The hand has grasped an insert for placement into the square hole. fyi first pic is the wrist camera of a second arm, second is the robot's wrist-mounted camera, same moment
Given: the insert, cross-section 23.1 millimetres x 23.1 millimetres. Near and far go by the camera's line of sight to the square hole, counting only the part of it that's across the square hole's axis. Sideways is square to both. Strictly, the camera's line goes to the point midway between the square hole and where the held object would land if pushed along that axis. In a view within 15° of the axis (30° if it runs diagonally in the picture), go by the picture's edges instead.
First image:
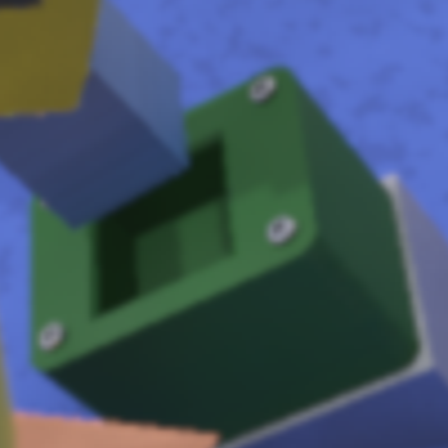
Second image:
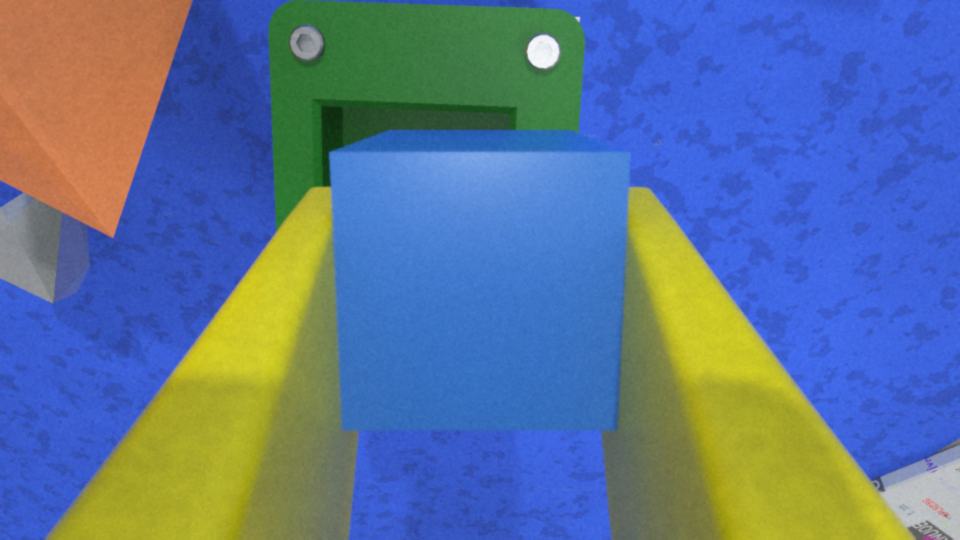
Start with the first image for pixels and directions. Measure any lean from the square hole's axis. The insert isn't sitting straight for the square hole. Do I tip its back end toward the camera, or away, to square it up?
Toward
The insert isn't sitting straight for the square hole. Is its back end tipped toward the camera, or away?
Away
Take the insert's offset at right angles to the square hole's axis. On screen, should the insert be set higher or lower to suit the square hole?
lower
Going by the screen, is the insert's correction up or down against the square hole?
The correction is down on the screen.
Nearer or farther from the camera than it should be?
farther
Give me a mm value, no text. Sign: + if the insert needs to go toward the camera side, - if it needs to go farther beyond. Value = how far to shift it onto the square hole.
8.9
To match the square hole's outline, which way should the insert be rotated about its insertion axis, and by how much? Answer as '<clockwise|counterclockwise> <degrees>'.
clockwise 2
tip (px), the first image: (127, 151)
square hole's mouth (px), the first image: (157, 223)
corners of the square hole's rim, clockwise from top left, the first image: (92, 197), (218, 134), (230, 252), (95, 314)
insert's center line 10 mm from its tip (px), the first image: (90, 114)
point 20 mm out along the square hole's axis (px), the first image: (86, 154)
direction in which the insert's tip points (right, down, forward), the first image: [0.55, 0.51, 0.66]
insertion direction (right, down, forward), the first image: [0.51, 0.48, 0.72]
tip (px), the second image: (479, 219)
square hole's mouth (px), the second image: (412, 204)
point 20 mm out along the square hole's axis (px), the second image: (386, 236)
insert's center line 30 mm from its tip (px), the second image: (479, 272)
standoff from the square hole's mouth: 8.2 mm
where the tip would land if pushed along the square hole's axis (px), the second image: (483, 208)
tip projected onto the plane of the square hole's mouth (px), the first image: (155, 179)
